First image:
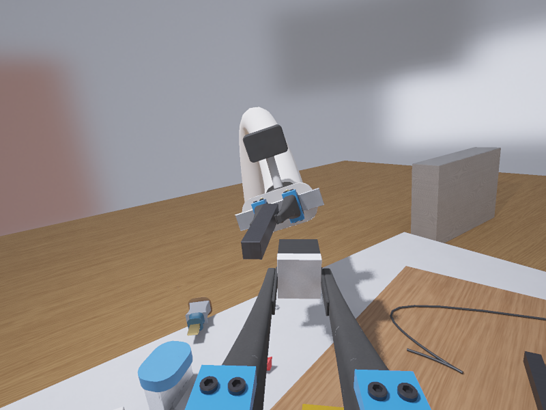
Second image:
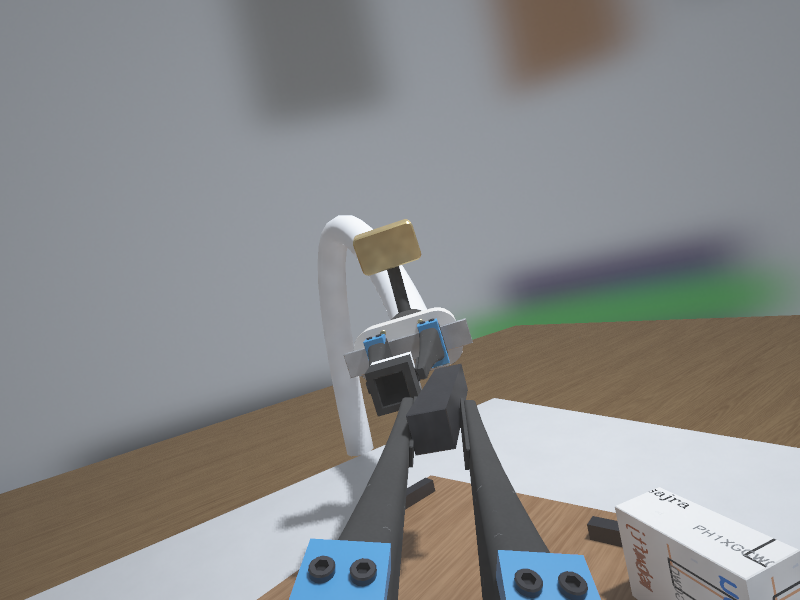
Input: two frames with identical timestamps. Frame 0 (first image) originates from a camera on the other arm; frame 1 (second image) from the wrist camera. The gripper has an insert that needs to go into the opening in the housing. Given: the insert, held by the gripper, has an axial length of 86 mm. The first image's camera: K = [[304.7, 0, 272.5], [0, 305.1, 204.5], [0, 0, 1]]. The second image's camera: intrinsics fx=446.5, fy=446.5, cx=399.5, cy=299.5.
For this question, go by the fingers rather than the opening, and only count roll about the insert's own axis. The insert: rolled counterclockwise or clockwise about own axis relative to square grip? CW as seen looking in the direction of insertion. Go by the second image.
counterclockwise
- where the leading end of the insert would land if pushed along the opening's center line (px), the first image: (249, 257)
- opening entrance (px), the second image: (392, 389)
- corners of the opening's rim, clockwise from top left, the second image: (374, 379), (402, 371), (410, 399), (383, 407)
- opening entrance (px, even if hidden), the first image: (298, 256)
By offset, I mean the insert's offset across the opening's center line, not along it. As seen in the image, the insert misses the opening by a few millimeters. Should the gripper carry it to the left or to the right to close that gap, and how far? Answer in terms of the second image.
To the left, 33 mm
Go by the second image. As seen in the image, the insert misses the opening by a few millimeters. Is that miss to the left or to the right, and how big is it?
To the right, 33 mm
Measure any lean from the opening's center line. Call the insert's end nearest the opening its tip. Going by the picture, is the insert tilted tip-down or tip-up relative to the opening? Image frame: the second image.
tip-down
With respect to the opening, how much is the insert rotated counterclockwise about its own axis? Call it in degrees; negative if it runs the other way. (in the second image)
-3
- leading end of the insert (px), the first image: (251, 250)
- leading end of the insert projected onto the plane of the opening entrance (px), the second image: (450, 374)
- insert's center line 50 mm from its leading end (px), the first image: (264, 224)
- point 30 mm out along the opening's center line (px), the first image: (297, 240)
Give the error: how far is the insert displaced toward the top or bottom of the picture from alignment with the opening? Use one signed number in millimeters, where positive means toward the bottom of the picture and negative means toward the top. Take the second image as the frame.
-9 mm
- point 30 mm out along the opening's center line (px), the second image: (386, 405)
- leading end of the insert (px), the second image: (451, 379)
